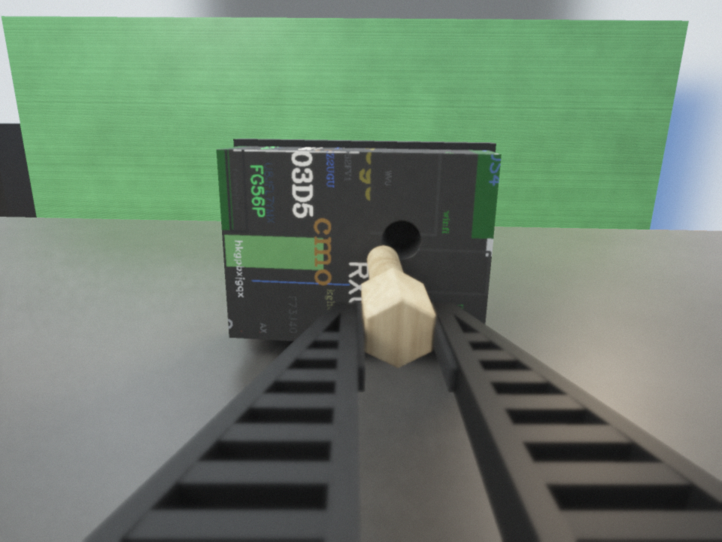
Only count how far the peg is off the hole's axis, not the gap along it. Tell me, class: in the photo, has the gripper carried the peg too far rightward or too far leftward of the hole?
It has carried it too far leftward.

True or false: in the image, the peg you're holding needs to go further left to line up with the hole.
False

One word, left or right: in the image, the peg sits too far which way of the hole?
left

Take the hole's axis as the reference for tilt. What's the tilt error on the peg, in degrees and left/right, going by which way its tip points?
7° left

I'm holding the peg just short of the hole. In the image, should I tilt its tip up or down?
Down

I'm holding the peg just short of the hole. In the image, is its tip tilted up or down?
Up

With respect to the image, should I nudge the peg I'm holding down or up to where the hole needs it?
up

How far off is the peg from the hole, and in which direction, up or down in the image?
6.2 mm down

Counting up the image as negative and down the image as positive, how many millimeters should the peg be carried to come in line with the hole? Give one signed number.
-6.2 mm
